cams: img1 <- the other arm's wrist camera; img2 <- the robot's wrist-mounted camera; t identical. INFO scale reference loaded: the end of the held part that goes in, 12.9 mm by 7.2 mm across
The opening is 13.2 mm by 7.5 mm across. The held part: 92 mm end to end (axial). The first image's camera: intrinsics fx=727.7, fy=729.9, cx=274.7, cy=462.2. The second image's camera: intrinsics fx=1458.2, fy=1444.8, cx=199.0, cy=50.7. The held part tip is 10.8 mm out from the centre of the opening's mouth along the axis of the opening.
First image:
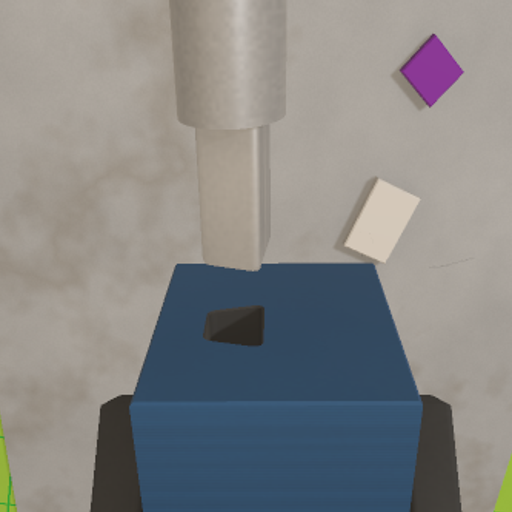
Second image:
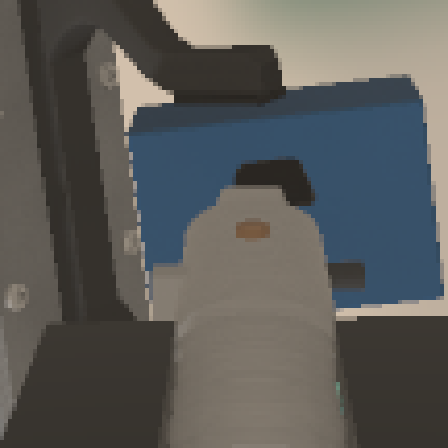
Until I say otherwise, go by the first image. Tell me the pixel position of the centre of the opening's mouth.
[234, 324]
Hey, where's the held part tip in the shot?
[237, 253]
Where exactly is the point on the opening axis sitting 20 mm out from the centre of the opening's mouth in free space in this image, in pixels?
[228, 168]
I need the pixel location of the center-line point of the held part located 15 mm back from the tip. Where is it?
[232, 120]
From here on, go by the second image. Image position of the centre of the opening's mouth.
[271, 184]
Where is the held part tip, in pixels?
[252, 209]
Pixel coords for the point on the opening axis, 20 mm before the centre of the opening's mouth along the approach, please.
[273, 218]
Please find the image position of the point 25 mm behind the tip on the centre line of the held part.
[253, 258]
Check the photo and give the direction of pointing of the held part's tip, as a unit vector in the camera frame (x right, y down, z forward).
[0.03, -0.15, 0.99]
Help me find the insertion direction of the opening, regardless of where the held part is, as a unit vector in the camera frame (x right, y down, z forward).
[0.03, -0.15, 0.99]
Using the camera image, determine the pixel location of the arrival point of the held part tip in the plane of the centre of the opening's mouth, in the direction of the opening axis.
[251, 191]
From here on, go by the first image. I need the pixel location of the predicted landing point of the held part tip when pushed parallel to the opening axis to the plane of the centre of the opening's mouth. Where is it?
[239, 334]
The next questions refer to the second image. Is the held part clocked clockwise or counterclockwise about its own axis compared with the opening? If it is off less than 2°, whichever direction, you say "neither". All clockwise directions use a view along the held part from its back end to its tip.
clockwise
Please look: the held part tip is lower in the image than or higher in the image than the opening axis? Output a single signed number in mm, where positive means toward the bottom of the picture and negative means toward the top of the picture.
1.2
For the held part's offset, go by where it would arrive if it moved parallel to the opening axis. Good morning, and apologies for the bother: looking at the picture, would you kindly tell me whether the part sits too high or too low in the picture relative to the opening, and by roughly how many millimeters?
Too low, by 1.2 mm
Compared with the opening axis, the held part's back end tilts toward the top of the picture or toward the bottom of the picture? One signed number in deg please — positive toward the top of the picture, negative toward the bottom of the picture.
0
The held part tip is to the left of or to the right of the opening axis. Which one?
left
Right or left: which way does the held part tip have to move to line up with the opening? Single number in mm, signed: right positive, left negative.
3.0
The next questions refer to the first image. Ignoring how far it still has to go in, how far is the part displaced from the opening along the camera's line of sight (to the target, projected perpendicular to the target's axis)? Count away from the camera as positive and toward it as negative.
-3.2 mm
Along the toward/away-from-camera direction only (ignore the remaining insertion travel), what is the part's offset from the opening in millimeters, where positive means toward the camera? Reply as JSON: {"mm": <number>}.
{"mm": 3.2}
